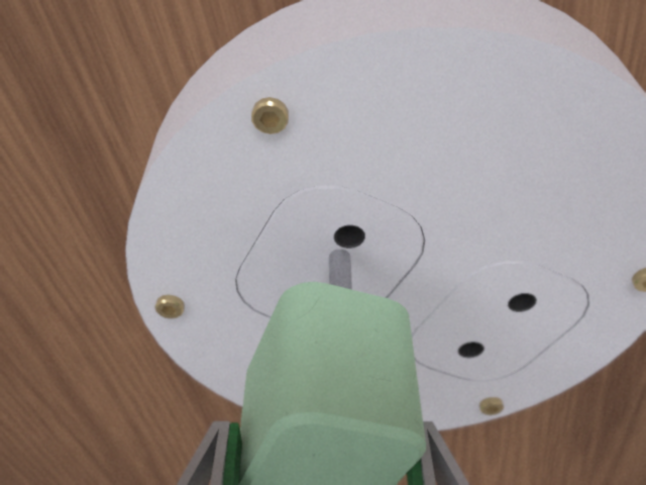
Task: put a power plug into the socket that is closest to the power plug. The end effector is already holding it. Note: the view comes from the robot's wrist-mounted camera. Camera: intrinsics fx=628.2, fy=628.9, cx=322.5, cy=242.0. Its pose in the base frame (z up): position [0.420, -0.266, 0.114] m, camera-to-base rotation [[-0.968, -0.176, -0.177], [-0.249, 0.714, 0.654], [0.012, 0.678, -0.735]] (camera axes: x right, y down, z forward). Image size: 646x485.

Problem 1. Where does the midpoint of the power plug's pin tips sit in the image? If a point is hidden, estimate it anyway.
[323, 285]
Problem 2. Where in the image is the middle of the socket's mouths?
[327, 266]
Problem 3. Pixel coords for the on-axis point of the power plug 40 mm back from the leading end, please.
[324, 465]
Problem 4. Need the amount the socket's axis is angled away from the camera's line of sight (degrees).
45°
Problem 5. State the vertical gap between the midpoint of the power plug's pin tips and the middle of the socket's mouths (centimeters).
0.3 cm
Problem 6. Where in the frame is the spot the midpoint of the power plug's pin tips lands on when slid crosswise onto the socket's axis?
[327, 276]
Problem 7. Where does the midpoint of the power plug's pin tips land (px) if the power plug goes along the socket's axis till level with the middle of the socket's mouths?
[323, 276]
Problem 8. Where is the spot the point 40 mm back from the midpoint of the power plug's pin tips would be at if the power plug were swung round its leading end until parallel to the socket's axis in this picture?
[326, 465]
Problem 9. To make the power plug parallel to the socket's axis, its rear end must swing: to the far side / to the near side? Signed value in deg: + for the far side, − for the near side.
0
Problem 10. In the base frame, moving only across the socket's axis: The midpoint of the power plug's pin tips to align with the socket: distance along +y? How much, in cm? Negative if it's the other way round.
-0.3
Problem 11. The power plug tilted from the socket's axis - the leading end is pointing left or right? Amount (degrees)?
Right, 1°
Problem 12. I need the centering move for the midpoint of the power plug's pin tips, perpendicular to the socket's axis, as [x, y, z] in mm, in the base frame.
[-0.1, -2.9, 0.0]
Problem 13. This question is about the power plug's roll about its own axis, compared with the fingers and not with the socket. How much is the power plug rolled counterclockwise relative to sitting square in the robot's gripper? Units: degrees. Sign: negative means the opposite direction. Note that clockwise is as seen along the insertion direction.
-19
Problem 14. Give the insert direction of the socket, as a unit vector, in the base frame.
[0.00, 0.00, -1.00]
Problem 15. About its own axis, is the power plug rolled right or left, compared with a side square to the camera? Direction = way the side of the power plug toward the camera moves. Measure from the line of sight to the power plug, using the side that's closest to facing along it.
Right
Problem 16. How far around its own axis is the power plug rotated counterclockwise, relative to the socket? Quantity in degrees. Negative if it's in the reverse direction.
+8
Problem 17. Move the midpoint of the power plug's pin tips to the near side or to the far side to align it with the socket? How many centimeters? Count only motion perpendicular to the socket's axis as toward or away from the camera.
Near side, 0.3 cm
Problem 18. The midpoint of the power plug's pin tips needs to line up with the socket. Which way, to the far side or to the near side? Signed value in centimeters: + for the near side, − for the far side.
+0.3
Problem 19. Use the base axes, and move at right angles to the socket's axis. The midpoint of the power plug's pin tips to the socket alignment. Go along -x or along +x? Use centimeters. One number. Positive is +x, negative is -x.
0.0
